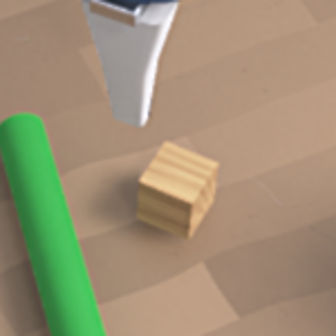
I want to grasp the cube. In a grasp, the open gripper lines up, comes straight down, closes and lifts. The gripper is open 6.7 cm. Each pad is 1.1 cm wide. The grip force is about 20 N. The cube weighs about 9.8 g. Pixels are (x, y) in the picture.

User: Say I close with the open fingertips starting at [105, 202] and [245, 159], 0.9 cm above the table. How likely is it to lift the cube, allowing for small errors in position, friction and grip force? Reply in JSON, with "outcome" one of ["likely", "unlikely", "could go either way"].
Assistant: {"outcome": "could go either way"}
